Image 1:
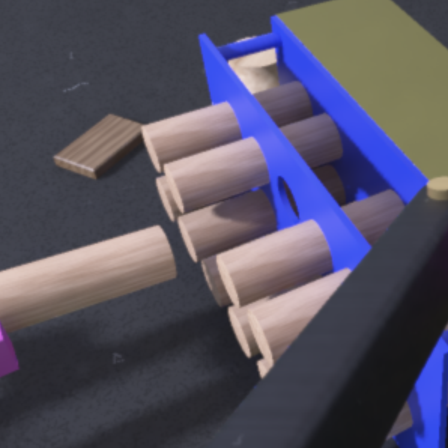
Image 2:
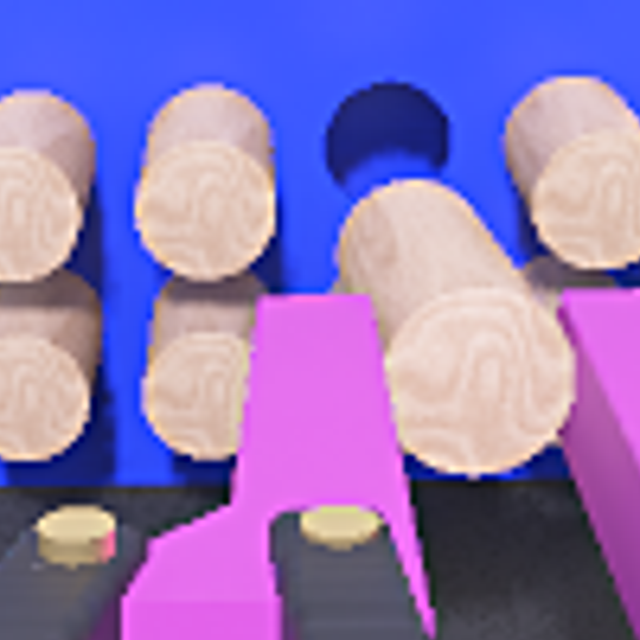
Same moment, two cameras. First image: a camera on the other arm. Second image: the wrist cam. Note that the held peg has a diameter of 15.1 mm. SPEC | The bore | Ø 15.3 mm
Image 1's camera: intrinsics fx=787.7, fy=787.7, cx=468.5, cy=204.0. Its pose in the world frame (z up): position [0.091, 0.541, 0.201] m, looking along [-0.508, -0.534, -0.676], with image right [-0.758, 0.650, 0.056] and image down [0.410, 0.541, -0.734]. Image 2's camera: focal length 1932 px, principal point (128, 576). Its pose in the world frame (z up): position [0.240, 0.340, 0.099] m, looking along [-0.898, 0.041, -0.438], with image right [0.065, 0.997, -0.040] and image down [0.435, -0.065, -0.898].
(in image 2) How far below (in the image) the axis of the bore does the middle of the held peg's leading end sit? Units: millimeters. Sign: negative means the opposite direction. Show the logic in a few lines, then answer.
Leading end at (410, 254), bore at (387, 146)
Gap along the axis ≈ 36.1 mm
Pushed straight in, it lands at (387, 166)
Its miss has a component of 20.1 px down in the image
Scale that way ≈ 8.36 px/mm
Offset = 20.1 / 8.36 = 2.4 mm
Answer: 2.4
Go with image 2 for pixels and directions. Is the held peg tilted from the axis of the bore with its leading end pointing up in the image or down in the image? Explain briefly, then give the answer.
Leading end at (410, 254)
50 mm back along its center line: (475, 379)
If it were straight, that would be at (459, 436)
The difference has a component of 56.6 px up in the image
At about 11.92 px/mm, that's 56.6 / 11.92 = 4.7 mm
Its rear end leans asin(4.7 / 50) = 5° that way, so its leading end points down in the image
Answer: Down
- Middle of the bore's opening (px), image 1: (288, 200)
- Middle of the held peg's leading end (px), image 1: (166, 251)
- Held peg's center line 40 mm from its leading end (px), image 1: (3, 302)
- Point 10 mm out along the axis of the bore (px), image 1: (255, 212)
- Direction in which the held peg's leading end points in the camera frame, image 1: [0.81, -0.28, 0.52]
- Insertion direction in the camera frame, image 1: [0.83, -0.34, 0.44]
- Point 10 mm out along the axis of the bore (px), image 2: (393, 167)
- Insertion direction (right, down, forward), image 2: [0.05, -0.44, 0.90]
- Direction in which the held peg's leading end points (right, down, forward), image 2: [0.03, -0.35, 0.94]
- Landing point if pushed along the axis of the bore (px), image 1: (288, 206)
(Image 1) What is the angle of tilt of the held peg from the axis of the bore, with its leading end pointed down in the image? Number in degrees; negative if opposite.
3
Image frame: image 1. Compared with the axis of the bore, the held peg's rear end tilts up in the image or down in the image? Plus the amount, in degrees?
Up, 3°
